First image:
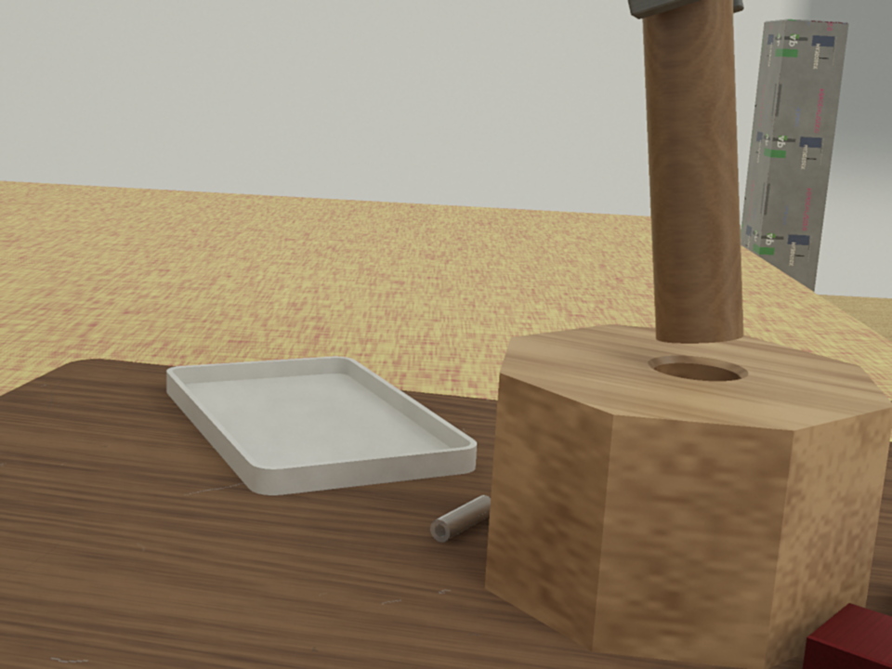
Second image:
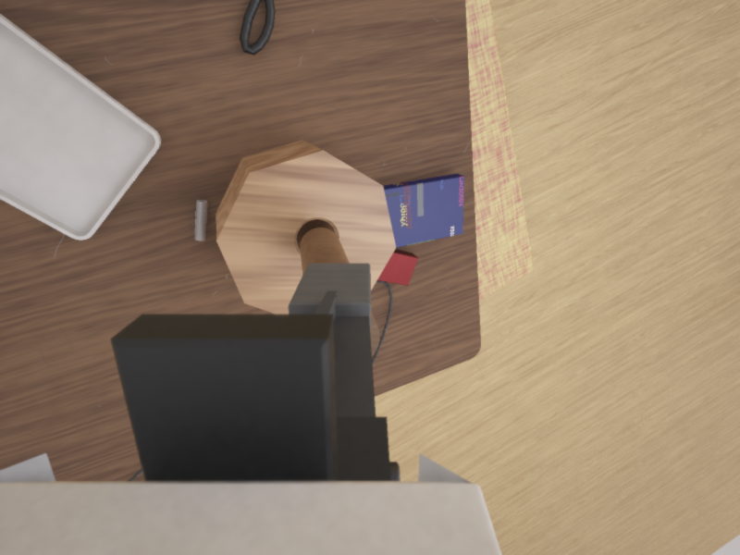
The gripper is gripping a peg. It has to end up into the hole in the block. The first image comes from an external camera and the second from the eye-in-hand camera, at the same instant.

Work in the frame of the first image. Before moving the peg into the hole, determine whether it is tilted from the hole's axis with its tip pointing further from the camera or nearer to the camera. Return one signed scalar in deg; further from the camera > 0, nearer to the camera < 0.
-4
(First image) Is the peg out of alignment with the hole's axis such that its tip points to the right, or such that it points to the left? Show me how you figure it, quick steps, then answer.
Tip at x=699, y=337
50 mm back along its center line: x=693, y=174
If it were straight, that would be at x=716, y=175
The difference has a component of 23.4 px to the left
At about 3.37 px/mm, that's 23.4 / 3.37 = 6.9 mm
Its rear end leans asin(6.9 / 50) = 8° that way, so its tip points to the right
=> Right
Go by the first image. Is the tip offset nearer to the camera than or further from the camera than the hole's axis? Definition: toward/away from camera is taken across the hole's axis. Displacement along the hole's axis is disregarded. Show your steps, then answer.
The first image: tip at x=699, y=337, hole at x=697, y=367
The second image: tip at x=320, y=247, hole at x=317, y=239
Let g be the gap along the axis, d the offset away from the first image's camera, and s the offset to the right in the first image
s ≈ -0.5 mm
In the first image it looks 9.6 mm out along the axis: 0.97 g + 0.24 d = 9.6
In the second image it looks 5.5 mm out along the axis: 0.37 g - 0.85 d + 0.36 s = 5.5
Solving: g = 10.4 mm, d = -2.1 mm
=> Nearer
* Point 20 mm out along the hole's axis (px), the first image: x=704, y=305
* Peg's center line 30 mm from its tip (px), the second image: x=324, y=262
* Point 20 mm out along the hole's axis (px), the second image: x=324, y=249
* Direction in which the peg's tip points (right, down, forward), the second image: [-0.19, -0.36, 0.91]
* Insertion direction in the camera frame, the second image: [-0.33, -0.39, 0.86]
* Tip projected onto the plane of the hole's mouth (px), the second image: x=317, y=242
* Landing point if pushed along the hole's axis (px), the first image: x=696, y=369
